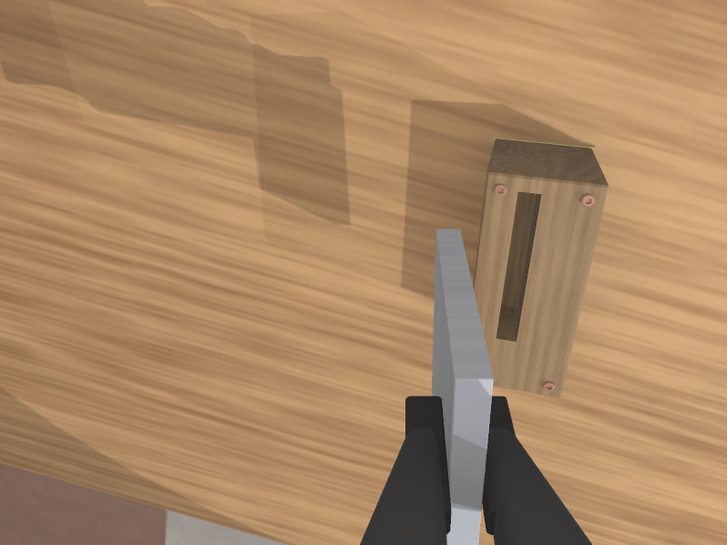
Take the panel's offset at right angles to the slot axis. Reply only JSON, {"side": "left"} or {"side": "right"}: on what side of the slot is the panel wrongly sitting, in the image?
{"side": "left"}
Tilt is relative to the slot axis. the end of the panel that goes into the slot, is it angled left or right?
left
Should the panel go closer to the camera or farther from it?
Closer
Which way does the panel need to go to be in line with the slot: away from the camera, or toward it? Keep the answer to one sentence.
It needs to go toward the camera.
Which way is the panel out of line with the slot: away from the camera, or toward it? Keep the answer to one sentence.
It is out of line away from the camera.
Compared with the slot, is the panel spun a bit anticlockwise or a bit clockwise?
anticlockwise
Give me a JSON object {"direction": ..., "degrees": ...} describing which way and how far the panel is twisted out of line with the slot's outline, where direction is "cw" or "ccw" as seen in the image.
{"direction": "ccw", "degrees": 3}
